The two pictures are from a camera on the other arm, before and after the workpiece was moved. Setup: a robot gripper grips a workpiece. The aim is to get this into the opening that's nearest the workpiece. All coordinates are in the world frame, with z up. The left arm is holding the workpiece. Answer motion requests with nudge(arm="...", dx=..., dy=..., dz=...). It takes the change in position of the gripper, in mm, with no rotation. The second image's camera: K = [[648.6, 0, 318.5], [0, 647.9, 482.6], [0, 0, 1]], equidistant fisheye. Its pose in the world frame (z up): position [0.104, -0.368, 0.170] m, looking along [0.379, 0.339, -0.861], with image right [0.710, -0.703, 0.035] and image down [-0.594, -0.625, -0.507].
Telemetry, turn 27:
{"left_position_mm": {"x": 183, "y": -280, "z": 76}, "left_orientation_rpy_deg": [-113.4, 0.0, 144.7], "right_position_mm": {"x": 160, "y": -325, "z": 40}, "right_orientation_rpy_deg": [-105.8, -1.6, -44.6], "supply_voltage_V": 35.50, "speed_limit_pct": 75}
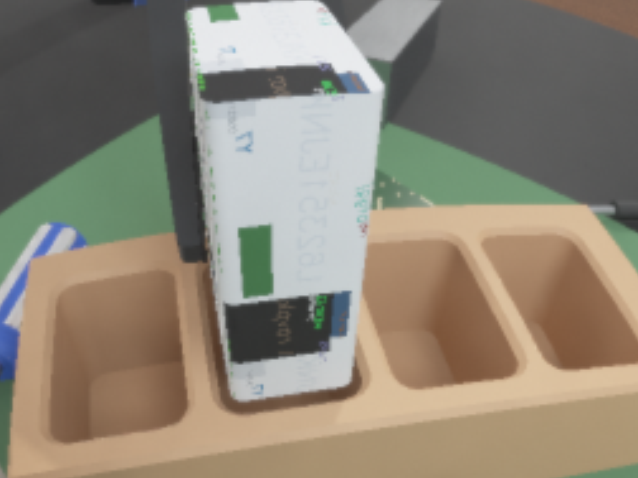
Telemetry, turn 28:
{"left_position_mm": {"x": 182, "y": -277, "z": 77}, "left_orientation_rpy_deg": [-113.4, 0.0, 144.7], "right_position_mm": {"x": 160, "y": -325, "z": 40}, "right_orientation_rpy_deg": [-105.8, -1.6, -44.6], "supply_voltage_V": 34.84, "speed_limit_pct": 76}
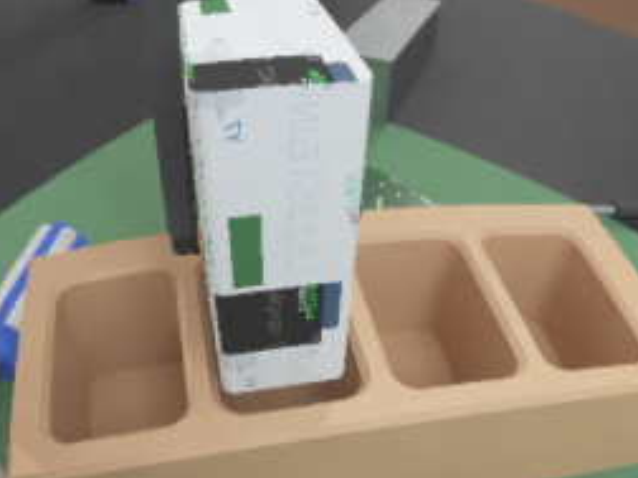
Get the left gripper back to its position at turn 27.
nudge(arm="left", dx=1, dy=-3, dz=-1)
